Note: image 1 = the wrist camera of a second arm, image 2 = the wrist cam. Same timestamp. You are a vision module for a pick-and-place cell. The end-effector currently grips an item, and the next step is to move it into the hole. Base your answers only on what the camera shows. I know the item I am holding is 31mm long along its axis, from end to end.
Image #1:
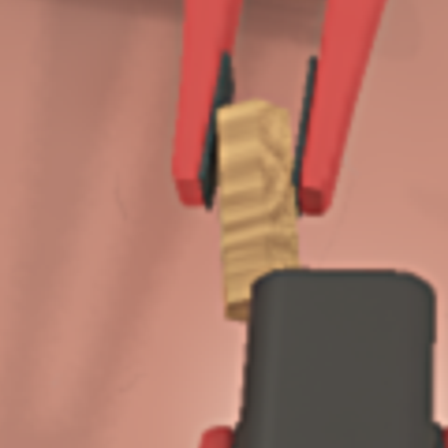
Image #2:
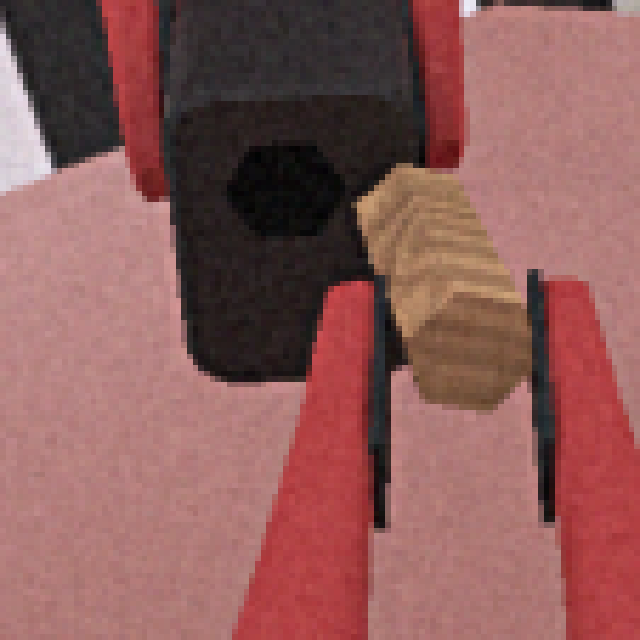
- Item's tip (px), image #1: (262, 310)
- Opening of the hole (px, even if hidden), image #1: (350, 309)
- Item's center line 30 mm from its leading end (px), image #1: (251, 125)
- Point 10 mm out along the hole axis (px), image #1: (352, 249)
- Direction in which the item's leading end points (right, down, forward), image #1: [0.08, 0.94, -0.34]
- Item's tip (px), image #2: (413, 218)
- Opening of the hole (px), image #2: (285, 191)
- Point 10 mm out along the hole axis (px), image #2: (285, 245)
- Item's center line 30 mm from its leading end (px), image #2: (471, 348)
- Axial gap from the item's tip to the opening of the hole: 1.3 mm
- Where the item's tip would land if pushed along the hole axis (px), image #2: (412, 211)
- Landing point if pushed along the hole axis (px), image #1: (262, 318)

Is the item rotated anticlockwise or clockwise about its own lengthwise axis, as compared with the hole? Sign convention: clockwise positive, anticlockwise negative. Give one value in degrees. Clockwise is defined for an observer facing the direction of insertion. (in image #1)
19

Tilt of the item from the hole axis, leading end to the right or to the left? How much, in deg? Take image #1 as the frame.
Right, 7°

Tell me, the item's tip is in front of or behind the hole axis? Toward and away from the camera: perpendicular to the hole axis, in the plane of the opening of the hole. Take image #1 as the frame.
Behind

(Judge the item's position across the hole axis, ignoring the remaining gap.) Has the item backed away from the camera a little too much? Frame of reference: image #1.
Yes

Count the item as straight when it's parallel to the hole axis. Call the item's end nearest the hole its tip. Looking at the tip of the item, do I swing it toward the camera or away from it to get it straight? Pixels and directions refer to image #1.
Toward
